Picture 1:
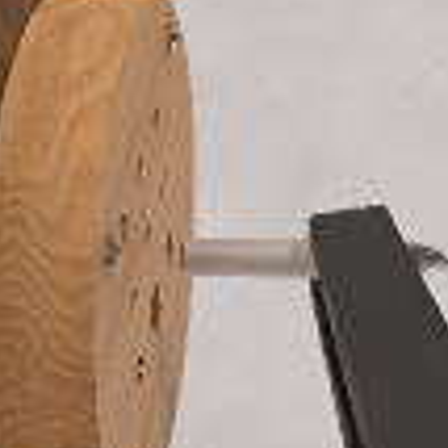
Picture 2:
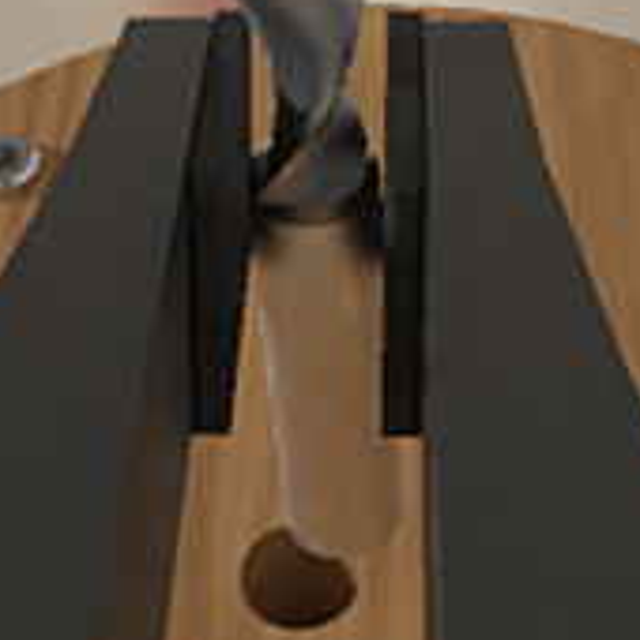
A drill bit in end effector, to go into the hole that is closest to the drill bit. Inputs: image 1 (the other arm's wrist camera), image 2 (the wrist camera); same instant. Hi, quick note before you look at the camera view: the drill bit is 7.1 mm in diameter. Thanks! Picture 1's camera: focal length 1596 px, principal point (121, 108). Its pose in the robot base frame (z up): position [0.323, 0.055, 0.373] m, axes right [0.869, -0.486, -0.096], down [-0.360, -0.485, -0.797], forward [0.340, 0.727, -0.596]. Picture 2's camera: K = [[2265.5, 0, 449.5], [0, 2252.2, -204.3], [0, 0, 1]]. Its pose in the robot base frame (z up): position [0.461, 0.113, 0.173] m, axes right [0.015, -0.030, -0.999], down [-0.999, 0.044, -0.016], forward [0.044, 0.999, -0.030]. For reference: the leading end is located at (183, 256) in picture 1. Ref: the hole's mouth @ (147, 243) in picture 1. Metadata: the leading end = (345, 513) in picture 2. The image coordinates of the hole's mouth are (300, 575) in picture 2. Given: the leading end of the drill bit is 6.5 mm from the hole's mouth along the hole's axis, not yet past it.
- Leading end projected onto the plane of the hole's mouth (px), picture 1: (149, 255)

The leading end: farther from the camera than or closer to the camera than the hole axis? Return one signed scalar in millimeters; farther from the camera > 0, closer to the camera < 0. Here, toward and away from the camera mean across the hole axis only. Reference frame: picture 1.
2

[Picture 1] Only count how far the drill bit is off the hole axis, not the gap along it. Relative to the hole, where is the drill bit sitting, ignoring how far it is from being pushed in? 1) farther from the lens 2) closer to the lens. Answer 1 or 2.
1
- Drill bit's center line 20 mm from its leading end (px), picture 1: (291, 258)
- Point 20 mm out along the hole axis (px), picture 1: (255, 249)
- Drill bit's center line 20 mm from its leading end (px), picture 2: (324, 296)
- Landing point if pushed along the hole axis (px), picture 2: (344, 576)
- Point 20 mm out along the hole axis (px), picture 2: (297, 368)
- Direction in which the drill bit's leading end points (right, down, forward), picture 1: [-0.97, 0.01, 0.24]

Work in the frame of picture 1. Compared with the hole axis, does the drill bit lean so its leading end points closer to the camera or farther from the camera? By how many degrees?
3° farther

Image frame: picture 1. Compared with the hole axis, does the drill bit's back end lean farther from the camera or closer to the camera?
Closer
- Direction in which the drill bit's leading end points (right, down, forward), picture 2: [0.03, 0.79, 0.61]
